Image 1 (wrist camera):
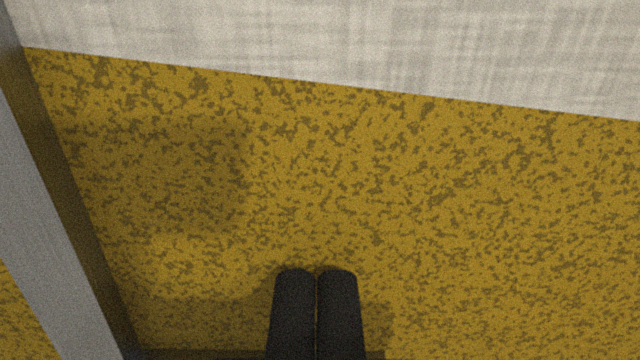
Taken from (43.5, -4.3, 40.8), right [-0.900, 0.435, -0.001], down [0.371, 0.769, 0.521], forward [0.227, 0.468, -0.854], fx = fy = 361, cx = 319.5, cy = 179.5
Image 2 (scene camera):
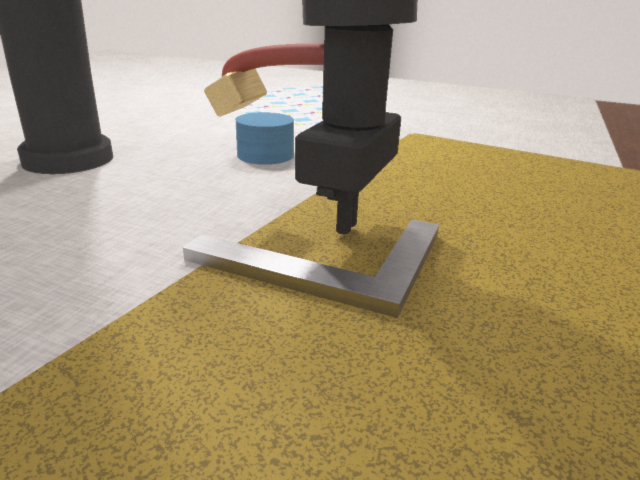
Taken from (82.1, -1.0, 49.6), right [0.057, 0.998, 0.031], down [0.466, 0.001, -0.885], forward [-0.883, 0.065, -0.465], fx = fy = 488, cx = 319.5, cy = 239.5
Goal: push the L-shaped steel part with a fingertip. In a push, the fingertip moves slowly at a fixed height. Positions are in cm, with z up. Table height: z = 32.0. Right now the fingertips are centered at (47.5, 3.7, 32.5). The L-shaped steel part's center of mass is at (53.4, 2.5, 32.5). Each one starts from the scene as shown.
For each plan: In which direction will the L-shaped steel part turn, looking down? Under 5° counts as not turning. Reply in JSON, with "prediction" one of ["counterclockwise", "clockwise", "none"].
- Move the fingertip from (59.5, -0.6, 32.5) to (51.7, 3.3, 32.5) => {"prediction": "none"}
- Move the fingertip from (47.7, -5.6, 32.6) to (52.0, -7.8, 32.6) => {"prediction": "counterclockwise"}
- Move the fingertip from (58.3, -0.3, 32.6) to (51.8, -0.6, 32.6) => {"prediction": "clockwise"}
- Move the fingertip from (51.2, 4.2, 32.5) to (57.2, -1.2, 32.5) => {"prediction": "none"}
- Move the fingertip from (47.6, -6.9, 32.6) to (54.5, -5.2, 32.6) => {"prediction": "counterclockwise"}
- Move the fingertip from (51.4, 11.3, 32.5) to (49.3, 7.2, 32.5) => {"prediction": "counterclockwise"}
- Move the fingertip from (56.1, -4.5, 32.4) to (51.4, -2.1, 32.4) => {"prediction": "clockwise"}
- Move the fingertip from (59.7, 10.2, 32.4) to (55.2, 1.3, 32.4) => {"prediction": "clockwise"}
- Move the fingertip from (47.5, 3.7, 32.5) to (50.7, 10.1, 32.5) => {"prediction": "clockwise"}
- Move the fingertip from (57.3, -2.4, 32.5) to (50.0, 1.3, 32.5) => {"prediction": "clockwise"}
